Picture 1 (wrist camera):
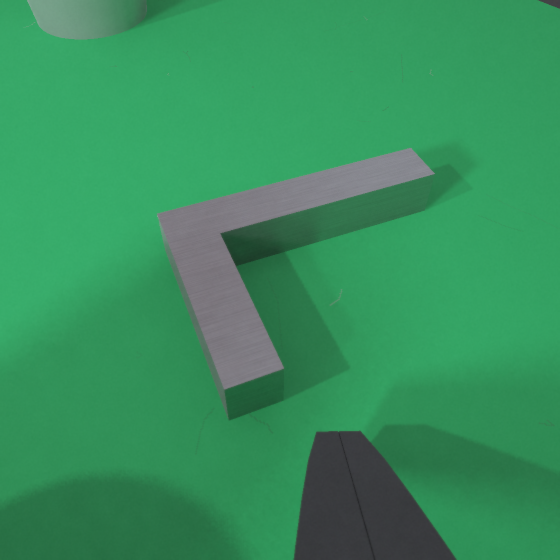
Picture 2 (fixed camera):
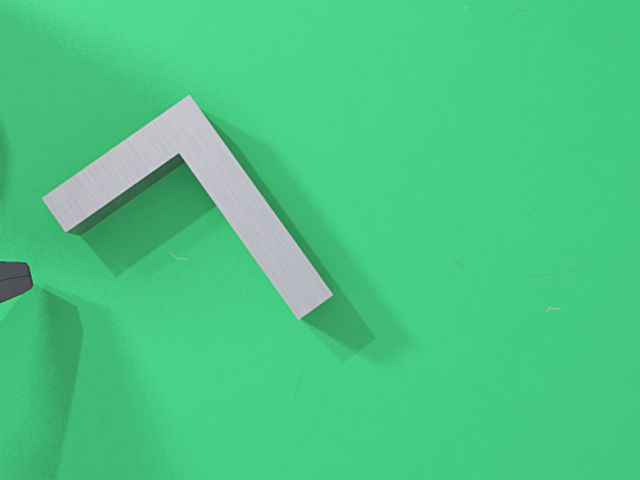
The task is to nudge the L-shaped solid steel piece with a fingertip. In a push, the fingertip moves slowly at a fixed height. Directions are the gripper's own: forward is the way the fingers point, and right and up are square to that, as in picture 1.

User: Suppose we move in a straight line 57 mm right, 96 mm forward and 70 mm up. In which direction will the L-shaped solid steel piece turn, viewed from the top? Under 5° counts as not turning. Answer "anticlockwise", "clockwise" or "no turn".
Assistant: no turn

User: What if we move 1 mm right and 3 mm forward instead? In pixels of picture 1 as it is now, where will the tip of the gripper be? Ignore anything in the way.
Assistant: (338, 449)

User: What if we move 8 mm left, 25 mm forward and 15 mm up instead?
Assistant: (300, 360)
